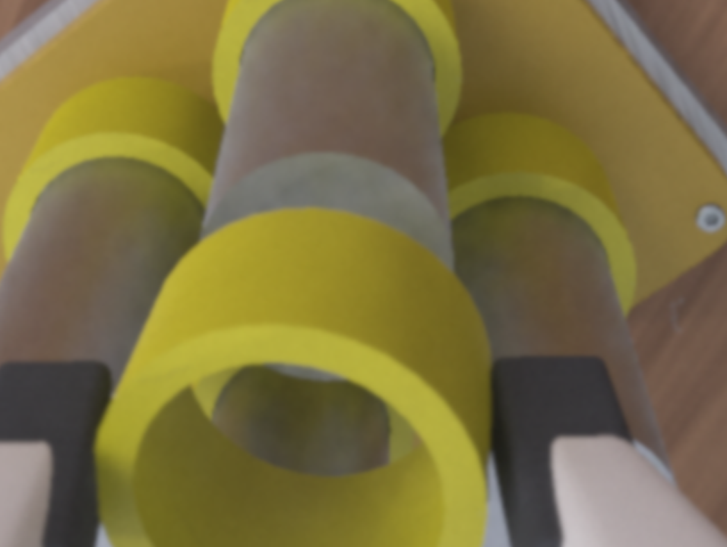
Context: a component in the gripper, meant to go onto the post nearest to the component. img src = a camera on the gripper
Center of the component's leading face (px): (318,361)
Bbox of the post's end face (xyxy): [197, 152, 453, 379]
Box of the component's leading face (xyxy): [150, 206, 491, 504]
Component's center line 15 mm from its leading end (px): (295,461)
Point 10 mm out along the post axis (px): (321,324)
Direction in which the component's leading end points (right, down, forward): [0.14, -0.34, 0.93]
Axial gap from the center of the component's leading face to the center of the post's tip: 8.2 mm
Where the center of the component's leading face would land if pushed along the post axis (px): (321,315)
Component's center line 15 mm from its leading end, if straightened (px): (312,461)

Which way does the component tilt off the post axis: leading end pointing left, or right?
Right

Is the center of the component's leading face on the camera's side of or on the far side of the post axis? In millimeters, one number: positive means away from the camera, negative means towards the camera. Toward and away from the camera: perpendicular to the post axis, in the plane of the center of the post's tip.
4.9

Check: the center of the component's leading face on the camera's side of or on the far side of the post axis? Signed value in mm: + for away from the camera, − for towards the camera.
4.9

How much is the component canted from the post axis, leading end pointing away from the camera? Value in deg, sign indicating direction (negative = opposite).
-0.4

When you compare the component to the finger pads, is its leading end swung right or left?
Right
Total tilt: 5.3°
